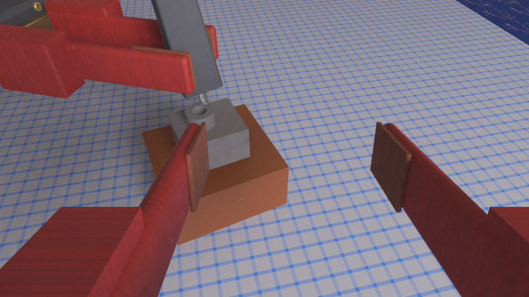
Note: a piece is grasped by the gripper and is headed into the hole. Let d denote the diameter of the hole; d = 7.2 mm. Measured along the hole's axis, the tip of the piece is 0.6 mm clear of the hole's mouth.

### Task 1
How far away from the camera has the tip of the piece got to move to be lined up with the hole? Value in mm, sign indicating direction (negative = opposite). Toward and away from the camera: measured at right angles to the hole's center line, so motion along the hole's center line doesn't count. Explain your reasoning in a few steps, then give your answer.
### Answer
Leading end at (204, 102), hole at (199, 110)
Gap along the axis ≈ 0.6 mm
Pushed straight in, it lands at (204, 103)
Its miss has a component of 6.3 px further from the camera
Scale that way ≈ 1.06 px/mm
Offset = 6.3 / 1.06 = 5.9 mm
Answer: -5.9
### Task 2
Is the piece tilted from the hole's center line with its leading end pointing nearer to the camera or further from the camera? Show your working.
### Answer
If it were straight, the piece would be seen about 54° from end-on
It's seen about 61° from end-on
Its top leans 61 - 54 = 7° further from the camera, so its leading end points nearer to the camera
Answer: nearer
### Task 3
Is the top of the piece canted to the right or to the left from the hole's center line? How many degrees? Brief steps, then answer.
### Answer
Leading end at (204, 102)
50 mm back along its center line: (177, 14)
If it were straight, that would be at (191, 16)
The difference has a component of 13.1 px to the left
At about 2.14 px/mm, that's 13.1 / 2.14 = 6.1 mm
Its top leans asin(6.1 / 50) = 7° that way, so its leading end points to the right
Answer: left, 7°
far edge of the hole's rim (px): (198, 106)
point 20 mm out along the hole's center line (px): (194, 79)
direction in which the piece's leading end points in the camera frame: [0.15, 0.76, 0.63]
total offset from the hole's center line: 7.0 mm
